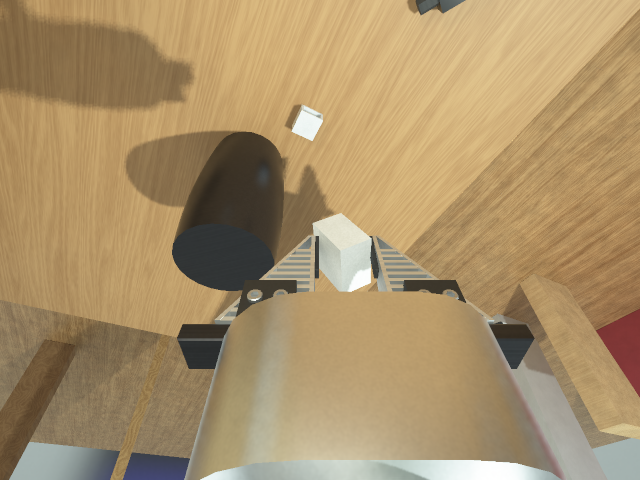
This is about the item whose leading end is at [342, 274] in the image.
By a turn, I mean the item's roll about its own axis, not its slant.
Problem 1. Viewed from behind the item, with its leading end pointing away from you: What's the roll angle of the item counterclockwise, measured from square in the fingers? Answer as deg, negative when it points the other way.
+28

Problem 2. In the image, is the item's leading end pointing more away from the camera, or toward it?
away
